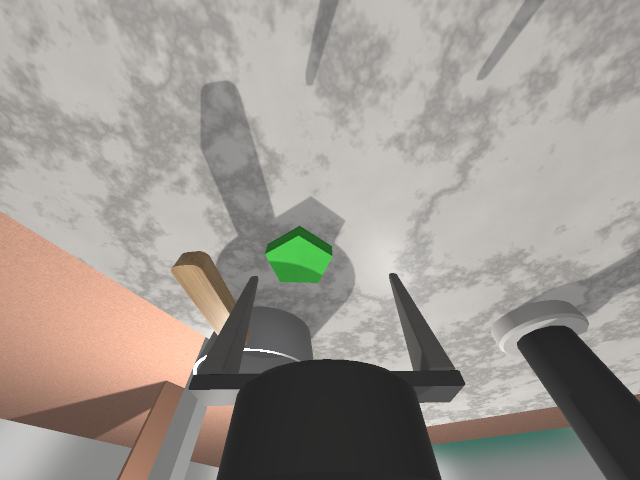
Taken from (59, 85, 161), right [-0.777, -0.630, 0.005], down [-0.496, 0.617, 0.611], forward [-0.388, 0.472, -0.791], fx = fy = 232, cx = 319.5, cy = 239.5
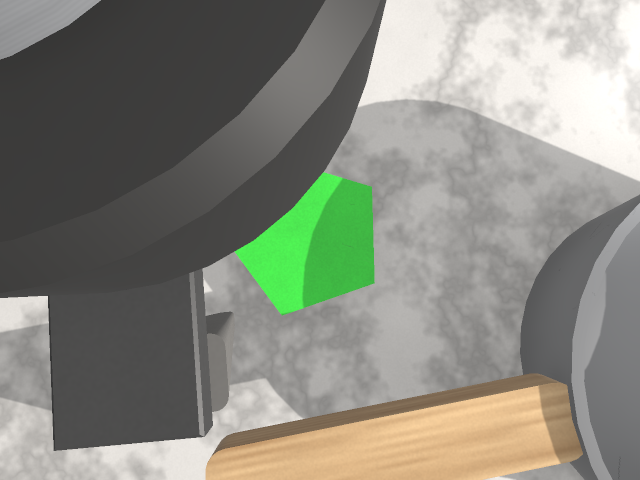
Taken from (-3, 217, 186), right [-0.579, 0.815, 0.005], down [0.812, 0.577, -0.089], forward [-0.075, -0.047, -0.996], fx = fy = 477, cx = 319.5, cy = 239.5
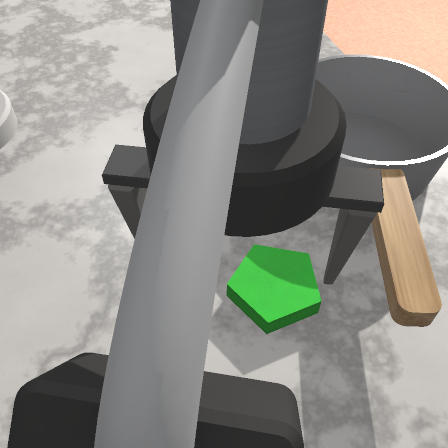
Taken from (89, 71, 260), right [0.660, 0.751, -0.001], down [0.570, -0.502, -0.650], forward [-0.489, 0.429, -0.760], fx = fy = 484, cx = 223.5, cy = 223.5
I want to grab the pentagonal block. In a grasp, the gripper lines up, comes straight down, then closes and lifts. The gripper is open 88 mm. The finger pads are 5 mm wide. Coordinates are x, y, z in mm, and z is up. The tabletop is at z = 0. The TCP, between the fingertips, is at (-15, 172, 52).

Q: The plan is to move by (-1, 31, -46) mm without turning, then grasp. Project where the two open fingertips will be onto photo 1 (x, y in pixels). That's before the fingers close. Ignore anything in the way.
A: (252, 258) and (350, 256)

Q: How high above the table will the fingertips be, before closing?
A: 6 mm

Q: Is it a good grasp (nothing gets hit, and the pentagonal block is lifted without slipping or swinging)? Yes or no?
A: Yes

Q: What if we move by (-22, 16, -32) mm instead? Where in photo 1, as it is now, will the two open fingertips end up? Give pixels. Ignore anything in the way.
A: (279, 271) and (382, 269)

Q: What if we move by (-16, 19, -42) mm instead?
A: (273, 261) and (372, 259)

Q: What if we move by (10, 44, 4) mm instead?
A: (214, 308) and (334, 306)

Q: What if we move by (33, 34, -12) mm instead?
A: (198, 271) and (318, 268)
